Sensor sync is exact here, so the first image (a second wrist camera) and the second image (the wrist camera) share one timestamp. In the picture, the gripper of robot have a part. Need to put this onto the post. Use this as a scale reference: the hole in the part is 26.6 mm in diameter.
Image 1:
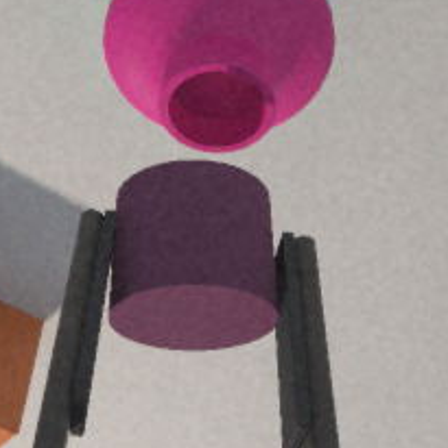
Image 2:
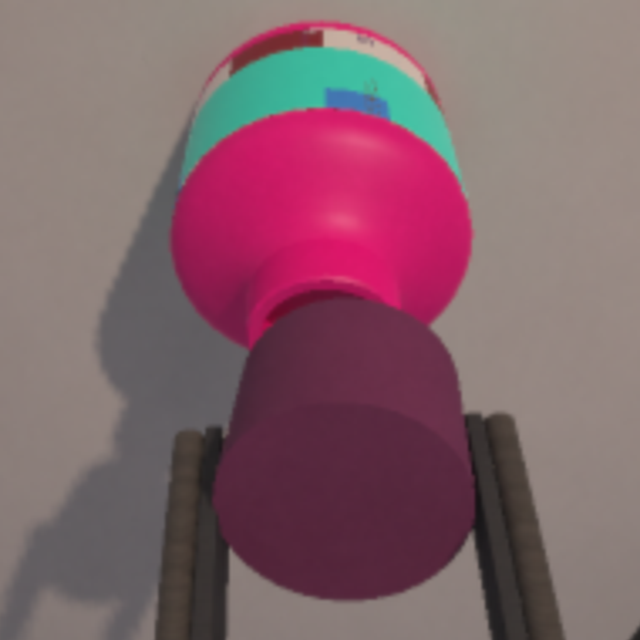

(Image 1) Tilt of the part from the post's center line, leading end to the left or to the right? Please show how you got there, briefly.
Leading end at x=193, y=200
20 mm back along its center line: x=193, y=296
If it were straight, that would be at x=188, y=281
The difference has a component of 4.5 px to the right
At about 5.58 px/mm, that's 4.5 / 5.58 = 0.8 mm
Its rear end leans asin(0.8 / 20) = 2° that way, so its leading end points to the left
So: left
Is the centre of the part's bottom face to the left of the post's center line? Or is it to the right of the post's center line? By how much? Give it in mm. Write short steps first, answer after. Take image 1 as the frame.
Leading end at x=193, y=200, post at x=217, y=110
Gap along the axis ≈ 19.9 mm
Pushed straight on, it lands at x=196, y=135
Its miss has a component of 19.8 px to the left
Scale that way ≈ 4.65 px/mm
Offset = 19.8 / 4.65 = 4.3 mm
So: left, 4.3 mm
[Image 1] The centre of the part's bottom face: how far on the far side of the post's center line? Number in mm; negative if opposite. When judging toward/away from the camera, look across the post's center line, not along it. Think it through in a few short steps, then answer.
Image 1: leading end at x=193, y=200, post at x=217, y=110
Image 2: leading end at x=350, y=395, post at x=324, y=339
Let g be the gap along the axis, d the offset away from image 1's camera, and s the offset to the right in image 1
s ≈ -4.3 mm
In image 1 it looks 18.0 mm out along the axis: 0.63 g + 0.78 d + 0.02 s = 18.0
In image 2 it looks 7.9 mm out along the axis: 0.68 g - 0.72 d + 0.11 s = 7.9
Solving: g = 19.9 mm, d = 7.1 mm
So: 7.1
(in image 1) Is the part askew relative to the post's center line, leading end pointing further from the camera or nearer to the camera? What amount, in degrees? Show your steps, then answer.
If it were straight, the part would be seen about 46° from end-on
It's seen about 60° from end-on
Its rear end leans 60 - 46 = 14° further from the camera, so its leading end points nearer to the camera
So: nearer, 14°
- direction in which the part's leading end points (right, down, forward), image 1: [0.00, -0.79, 0.62]
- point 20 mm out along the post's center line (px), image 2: x=328, y=433
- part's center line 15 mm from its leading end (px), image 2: x=346, y=460
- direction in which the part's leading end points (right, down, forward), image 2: [-0.01, -0.41, 0.91]
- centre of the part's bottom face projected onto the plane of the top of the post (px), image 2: x=344, y=301
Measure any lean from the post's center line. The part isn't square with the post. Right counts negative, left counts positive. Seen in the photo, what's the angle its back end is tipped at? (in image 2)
4°
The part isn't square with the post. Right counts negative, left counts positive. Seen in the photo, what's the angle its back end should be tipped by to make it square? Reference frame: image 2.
-4°
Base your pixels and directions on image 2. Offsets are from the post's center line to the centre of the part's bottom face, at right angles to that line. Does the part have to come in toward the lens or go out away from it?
out
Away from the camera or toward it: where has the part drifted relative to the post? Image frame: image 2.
Toward it
